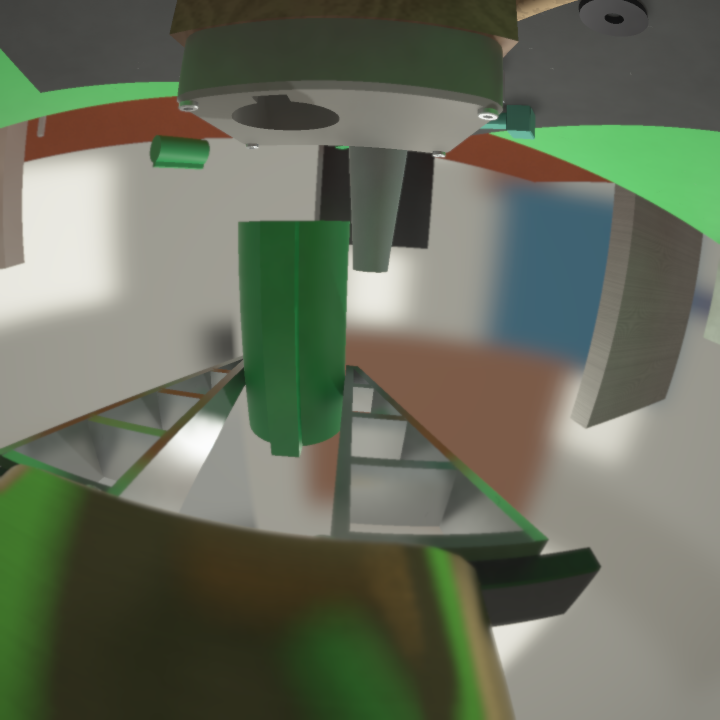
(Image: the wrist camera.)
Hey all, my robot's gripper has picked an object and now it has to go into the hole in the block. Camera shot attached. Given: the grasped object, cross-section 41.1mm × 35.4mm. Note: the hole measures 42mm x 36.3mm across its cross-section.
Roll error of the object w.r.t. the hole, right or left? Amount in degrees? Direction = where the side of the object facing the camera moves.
0°

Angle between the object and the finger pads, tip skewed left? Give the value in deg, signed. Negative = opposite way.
+4

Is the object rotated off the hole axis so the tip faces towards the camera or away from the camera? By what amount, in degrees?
0°

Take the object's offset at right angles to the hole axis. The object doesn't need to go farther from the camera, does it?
Yes, it does.

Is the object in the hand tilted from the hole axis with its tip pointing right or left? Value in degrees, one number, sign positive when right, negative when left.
-1

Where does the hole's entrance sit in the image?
[285, 117]

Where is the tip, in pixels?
[293, 220]

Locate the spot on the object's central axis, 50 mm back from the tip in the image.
[294, 367]

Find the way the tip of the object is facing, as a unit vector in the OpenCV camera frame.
[0.04, -0.94, -0.33]

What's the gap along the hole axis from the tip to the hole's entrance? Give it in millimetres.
36.2 mm

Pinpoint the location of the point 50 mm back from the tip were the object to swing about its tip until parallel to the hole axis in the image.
[291, 367]
